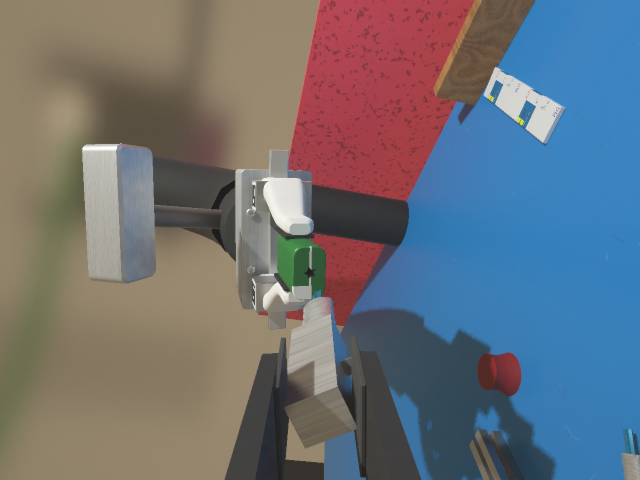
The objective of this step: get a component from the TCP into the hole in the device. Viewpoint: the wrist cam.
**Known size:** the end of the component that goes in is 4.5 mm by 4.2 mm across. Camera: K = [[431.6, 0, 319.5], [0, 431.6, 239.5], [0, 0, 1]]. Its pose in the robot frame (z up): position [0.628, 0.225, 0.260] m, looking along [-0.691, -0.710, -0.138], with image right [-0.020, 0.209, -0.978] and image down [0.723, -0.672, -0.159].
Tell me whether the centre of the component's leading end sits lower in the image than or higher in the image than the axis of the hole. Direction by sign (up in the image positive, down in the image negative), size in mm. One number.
-5

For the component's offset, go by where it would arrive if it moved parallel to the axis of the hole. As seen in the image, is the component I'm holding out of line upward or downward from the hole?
downward

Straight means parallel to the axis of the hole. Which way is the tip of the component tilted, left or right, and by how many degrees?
Right, 14 degrees

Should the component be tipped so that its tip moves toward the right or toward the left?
Its tip should move toward the left.

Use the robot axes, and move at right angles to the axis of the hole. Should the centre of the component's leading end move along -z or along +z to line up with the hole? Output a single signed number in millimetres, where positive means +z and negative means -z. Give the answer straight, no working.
0

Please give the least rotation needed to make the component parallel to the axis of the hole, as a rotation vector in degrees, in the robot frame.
[-8, 11, 7]

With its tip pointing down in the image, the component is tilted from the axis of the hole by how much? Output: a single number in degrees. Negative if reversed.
-4

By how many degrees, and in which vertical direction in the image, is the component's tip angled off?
4° up

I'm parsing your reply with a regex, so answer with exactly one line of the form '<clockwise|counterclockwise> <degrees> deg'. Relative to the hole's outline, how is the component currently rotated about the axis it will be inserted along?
counterclockwise 26 deg

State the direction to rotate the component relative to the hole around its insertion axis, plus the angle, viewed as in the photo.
clockwise, 26°

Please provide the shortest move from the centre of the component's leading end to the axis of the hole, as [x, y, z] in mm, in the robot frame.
[-3.2, 4.1, 0.5]

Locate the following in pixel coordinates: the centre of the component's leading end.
[317, 294]

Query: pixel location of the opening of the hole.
[310, 273]

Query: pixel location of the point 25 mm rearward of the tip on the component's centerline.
[318, 321]

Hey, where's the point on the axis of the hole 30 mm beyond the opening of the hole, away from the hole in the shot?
[330, 293]

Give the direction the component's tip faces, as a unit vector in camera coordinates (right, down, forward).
[-0.01, -0.25, 0.97]

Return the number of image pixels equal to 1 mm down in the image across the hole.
2.3

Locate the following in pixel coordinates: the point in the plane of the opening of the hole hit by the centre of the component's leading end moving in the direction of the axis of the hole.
[309, 284]

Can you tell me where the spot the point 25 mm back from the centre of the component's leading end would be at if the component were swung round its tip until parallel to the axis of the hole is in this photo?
[336, 315]
